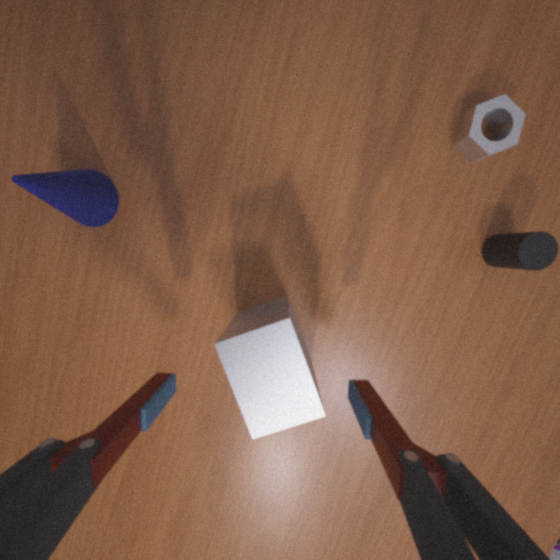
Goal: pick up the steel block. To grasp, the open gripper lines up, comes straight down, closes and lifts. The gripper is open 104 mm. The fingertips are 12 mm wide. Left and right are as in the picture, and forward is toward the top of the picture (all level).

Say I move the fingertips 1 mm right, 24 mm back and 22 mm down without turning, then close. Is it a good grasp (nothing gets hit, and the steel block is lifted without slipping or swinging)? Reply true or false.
false
